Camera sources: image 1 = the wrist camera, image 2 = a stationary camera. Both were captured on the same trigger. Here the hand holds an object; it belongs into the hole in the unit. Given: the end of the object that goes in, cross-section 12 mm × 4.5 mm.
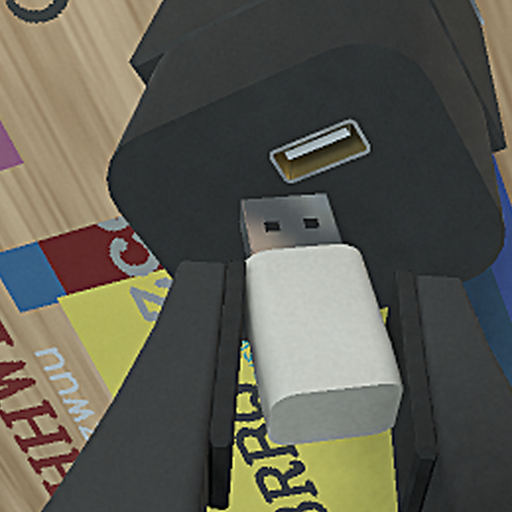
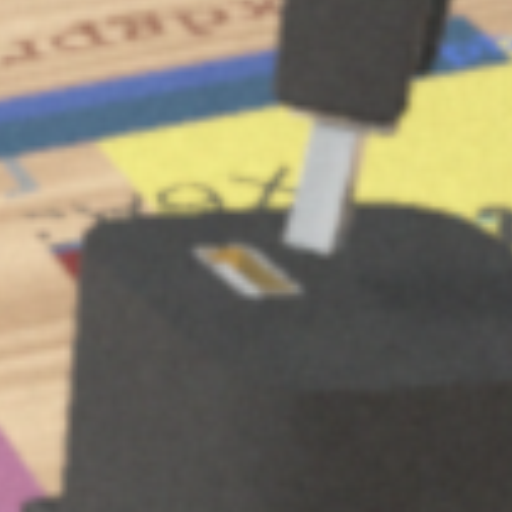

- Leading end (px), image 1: (283, 207)
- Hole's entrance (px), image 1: (319, 152)
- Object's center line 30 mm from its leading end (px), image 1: (330, 393)
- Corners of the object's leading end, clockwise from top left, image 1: (240, 198), (327, 192), (323, 215), (239, 222)
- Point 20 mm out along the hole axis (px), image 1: (307, 246)
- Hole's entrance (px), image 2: (247, 271)
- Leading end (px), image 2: (313, 248)
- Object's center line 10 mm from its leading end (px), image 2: (337, 146)
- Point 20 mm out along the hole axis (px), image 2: (265, 73)
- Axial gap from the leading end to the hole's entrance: 4.6 mm
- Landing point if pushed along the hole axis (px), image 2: (309, 293)
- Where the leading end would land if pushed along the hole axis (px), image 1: (286, 187)
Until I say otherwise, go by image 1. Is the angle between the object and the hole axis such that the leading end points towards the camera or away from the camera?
Towards
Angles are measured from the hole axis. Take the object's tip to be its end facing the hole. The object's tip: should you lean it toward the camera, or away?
away
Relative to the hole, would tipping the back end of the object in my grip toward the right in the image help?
No
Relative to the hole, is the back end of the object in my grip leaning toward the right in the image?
Yes
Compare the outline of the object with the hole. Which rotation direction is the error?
Clockwise
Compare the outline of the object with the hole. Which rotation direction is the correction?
Counterclockwise
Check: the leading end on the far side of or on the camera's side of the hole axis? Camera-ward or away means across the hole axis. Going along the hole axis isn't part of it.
Far side
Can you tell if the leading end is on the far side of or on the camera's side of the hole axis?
Far side
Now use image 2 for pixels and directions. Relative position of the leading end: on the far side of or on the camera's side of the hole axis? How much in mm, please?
Camera's side, 4.9 mm
